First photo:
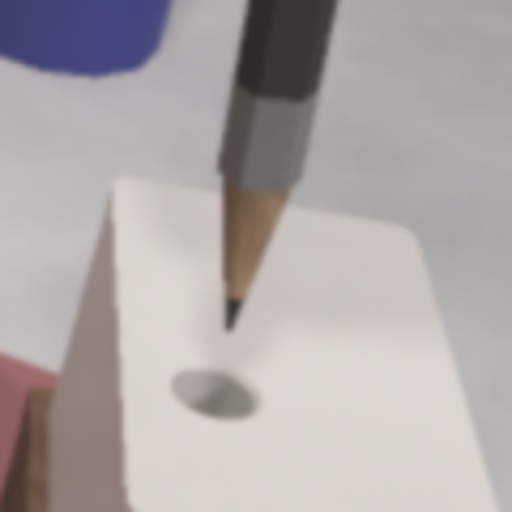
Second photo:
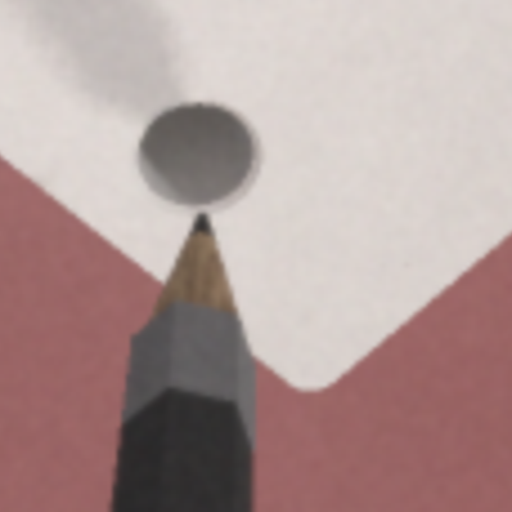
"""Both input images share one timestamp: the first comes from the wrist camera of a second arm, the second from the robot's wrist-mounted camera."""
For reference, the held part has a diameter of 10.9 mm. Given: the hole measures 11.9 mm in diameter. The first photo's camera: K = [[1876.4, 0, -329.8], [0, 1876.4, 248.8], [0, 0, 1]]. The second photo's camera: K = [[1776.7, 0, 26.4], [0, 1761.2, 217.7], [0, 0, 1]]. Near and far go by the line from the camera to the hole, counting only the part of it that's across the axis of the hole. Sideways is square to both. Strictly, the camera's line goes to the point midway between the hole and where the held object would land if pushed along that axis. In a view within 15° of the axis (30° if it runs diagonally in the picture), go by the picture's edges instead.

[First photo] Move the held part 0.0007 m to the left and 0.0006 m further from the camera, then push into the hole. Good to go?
No. That move goes the wrong way. Tilt the held part's back end 6° to the right and 3° nearer to the camera, pivoting on its leading end. Shift the held part 0.0007 m to the right and 0.0006 m further from the camera. Then slide it straight in.
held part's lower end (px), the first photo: (228, 330)
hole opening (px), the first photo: (213, 389)
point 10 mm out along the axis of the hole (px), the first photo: (233, 332)
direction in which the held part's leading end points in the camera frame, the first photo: [-0.02, 0.88, 0.48]
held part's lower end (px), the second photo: (202, 216)
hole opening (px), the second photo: (195, 159)
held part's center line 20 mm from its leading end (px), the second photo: (195, 329)
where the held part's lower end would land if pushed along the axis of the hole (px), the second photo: (193, 167)
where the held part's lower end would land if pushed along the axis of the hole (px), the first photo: (207, 390)
